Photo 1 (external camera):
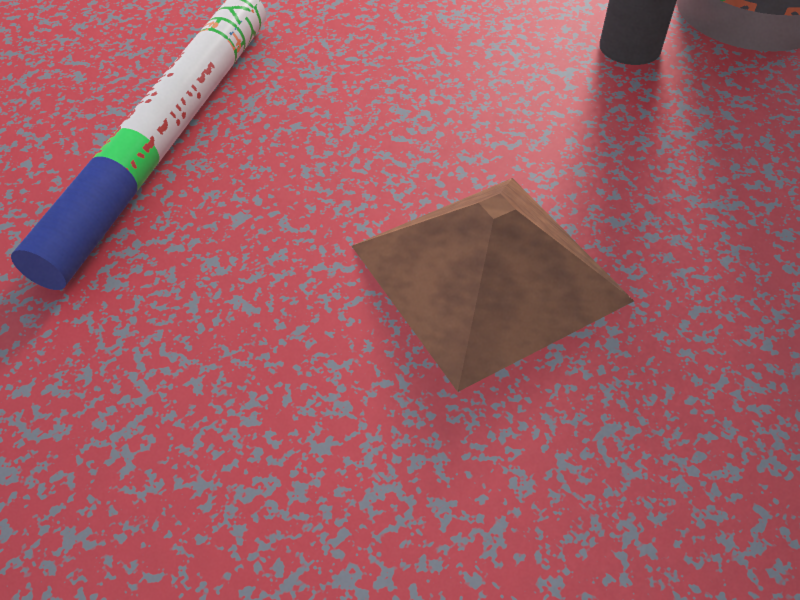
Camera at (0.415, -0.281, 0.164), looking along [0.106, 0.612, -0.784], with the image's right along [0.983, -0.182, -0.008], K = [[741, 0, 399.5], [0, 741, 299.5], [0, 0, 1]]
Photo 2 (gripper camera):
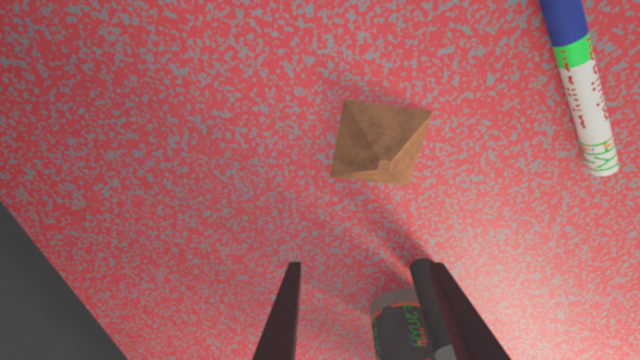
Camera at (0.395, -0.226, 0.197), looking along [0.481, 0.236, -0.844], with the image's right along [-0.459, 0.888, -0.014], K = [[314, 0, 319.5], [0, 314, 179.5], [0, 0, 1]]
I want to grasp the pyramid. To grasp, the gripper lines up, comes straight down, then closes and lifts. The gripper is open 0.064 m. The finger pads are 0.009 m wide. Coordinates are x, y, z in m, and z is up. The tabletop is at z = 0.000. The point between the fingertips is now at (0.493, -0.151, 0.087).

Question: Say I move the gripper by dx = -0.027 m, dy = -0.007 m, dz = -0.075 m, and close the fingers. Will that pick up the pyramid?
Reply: No.

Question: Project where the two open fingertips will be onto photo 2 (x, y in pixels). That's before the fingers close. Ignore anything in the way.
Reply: (316, 150) and (414, 150)

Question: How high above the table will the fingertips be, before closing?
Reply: 0.012 m

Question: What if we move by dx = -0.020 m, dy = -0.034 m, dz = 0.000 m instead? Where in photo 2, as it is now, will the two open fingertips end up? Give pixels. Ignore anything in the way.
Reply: (251, 213) and (395, 213)

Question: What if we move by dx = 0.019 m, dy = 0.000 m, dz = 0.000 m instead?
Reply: (286, 288) and (406, 288)

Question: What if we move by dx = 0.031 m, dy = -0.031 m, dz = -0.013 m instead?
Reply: (229, 264) and (343, 265)

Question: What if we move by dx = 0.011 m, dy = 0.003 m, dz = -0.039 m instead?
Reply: (302, 231) and (404, 232)
